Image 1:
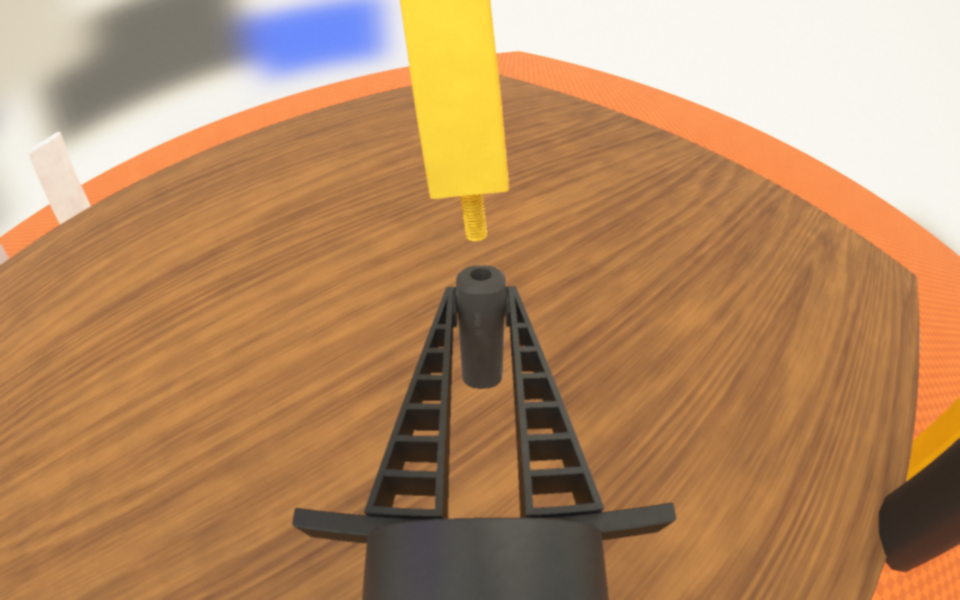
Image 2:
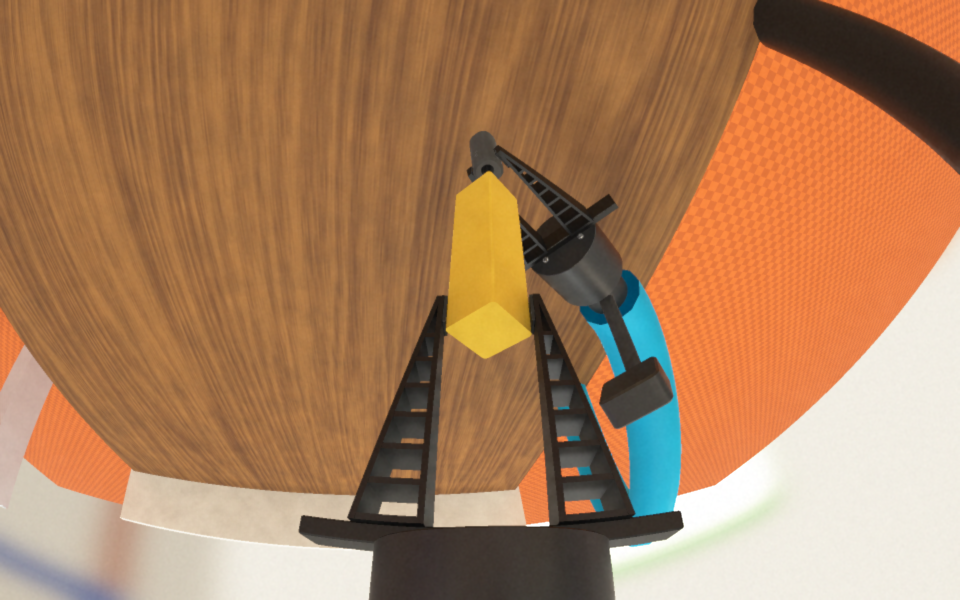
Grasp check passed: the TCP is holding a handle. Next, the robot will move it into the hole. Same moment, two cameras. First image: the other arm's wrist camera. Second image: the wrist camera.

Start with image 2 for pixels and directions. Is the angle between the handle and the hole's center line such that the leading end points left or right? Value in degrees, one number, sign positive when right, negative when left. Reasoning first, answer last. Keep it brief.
Leading end at [486, 179]
50 mm back along its center line: [487, 225]
If it were straight, that would be at [493, 220]
The difference has a component of 7.5 px left
At about 1.95 px/mm, that's 7.5 / 1.95 = 3.8 mm
Its back end leans asin(3.8 / 50) = 4° that way, so its leading end points right
=> 4
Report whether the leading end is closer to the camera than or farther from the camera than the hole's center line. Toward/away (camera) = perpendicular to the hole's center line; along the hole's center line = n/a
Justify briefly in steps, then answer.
Image 2: leading end at [486, 179], hole at [487, 170]
Image 1: leading end at [476, 236], hole at [480, 274]
Let g be the gap along the axis, d the offset away from image 2's camera, and s the offset to the right in image 2
s ≈ -2.0 mm
In image 2 it looks 5.6 mm out along the axis: 0.4 g + 0.92 d + 0.01 s = 5.6
In image 1 it looks 14.2 mm out along the axis: 0.82 g - 0.5 d - 0.28 s = 14.2
Solving: g = 16.1 mm, d = -0.9 mm
=> Closer
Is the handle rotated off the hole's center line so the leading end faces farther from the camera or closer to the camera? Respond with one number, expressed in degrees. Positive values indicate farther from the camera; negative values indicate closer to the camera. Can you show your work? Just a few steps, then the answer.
If it were straight, the handle would be seen about 25° from end-on
It's seen about 28° from end-on
Its back end leans 28 - 25 = 3° farther from the camera, so its leading end points closer to the camera
=> -3
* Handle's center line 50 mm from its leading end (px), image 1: [460, 103]
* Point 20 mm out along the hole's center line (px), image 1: [480, 229]
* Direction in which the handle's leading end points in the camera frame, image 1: [0.10, 0.78, 0.62]
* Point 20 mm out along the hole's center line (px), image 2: [490, 183]
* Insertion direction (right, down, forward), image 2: [-0.06, -0.66, 0.75]
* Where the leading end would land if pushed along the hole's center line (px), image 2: [484, 169]
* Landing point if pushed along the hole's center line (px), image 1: [477, 271]
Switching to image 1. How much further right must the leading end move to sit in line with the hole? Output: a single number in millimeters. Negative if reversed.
1.3
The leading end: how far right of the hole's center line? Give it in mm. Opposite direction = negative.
-1.3
